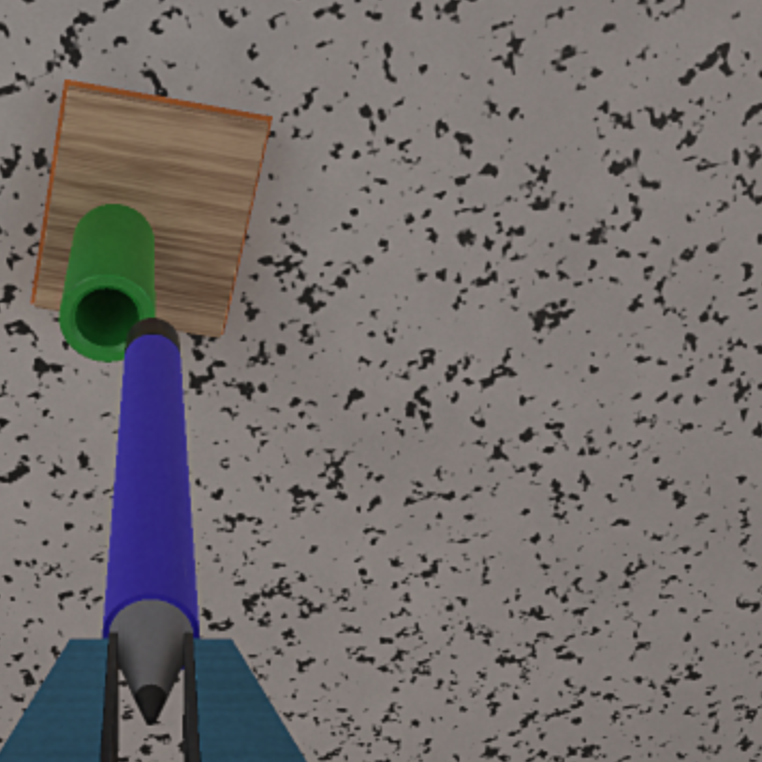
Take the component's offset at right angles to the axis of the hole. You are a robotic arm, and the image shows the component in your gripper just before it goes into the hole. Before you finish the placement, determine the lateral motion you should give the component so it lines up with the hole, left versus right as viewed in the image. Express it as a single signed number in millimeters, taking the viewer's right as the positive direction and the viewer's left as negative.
-9.4 mm
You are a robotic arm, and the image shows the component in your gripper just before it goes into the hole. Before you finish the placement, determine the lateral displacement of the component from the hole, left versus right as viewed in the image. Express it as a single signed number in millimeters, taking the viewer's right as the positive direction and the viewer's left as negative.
+9.4 mm
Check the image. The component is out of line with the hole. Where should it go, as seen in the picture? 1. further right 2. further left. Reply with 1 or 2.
2
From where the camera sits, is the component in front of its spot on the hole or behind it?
in front
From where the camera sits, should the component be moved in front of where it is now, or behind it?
behind
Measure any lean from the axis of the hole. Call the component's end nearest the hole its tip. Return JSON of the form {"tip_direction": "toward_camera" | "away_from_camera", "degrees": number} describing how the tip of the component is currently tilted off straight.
{"tip_direction": "away_from_camera", "degrees": 7.3}
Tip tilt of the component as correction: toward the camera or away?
As correction, the tip should be tilted 7.3° toward the camera.
